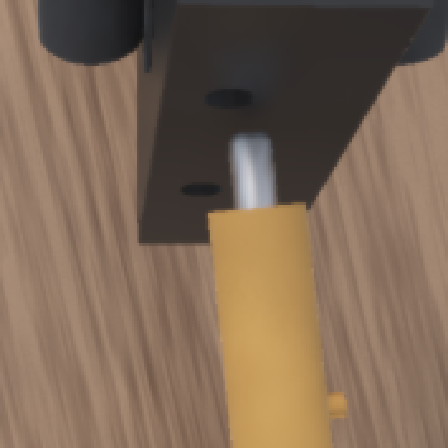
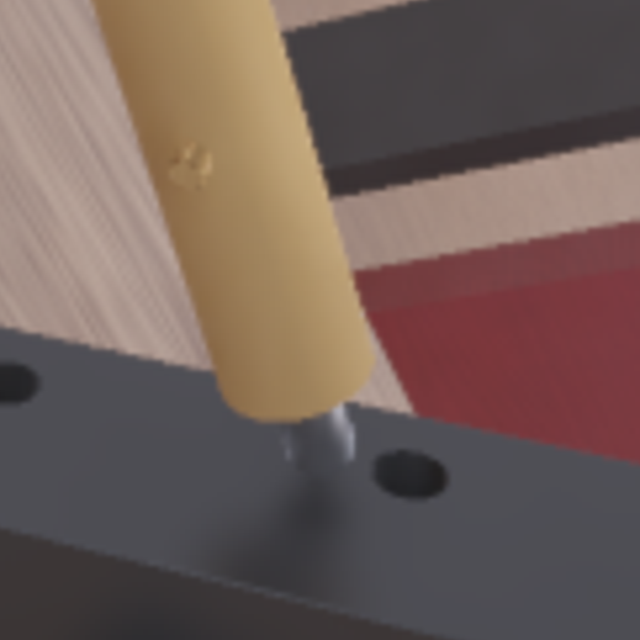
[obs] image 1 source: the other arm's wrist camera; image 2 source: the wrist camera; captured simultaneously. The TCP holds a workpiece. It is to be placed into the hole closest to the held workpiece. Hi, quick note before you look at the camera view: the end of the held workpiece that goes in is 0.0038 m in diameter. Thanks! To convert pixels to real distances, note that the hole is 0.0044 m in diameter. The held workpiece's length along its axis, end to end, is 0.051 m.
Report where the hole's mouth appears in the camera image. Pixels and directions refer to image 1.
(229, 98)
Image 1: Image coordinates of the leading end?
(248, 133)
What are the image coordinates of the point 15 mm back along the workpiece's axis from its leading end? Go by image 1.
(266, 305)
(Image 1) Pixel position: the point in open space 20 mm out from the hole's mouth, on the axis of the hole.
(237, 333)
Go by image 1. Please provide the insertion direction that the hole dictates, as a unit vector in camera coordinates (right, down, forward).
[0.01, -0.93, 0.36]
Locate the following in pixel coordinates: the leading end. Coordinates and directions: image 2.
(324, 460)
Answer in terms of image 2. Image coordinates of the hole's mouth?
(409, 474)
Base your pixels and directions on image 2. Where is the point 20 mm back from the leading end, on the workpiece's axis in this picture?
(234, 172)
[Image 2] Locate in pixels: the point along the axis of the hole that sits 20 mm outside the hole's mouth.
(444, 174)
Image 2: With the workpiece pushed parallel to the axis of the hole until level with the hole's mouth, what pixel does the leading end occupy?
(323, 479)
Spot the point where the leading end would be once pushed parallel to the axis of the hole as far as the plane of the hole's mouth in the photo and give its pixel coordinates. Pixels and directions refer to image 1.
(248, 118)
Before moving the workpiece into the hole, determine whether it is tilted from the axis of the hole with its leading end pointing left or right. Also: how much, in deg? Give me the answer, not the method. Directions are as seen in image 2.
Right, 17°
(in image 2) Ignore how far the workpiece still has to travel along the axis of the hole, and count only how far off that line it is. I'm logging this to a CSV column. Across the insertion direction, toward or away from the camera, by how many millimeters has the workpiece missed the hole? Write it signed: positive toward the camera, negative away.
1.6
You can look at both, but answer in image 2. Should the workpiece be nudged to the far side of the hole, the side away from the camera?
Yes
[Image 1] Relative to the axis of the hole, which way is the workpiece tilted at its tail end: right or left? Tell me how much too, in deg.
Right, 4°
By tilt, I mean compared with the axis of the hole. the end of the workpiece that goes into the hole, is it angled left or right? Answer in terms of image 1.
left
